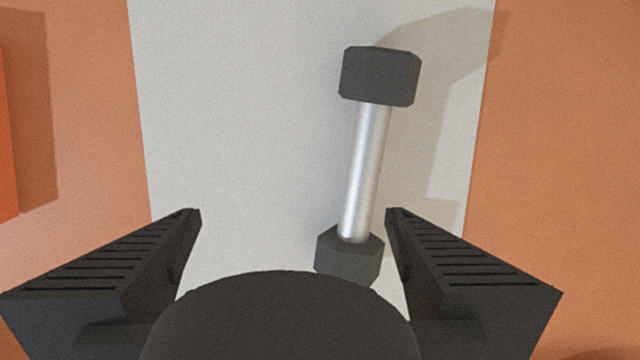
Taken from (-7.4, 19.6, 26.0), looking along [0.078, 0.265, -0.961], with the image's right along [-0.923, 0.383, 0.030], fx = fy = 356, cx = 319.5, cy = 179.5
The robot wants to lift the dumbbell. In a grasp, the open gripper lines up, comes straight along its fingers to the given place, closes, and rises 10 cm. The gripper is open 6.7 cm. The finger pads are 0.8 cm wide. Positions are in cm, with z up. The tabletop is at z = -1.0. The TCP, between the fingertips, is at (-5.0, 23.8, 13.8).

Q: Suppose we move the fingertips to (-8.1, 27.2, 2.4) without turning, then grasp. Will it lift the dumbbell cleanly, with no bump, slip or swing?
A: No.

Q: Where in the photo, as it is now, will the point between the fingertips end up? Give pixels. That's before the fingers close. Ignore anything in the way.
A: (360, 179)

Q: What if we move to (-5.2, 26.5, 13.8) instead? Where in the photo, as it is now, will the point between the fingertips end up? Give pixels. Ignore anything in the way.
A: (326, 274)

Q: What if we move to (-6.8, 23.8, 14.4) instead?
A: (339, 203)
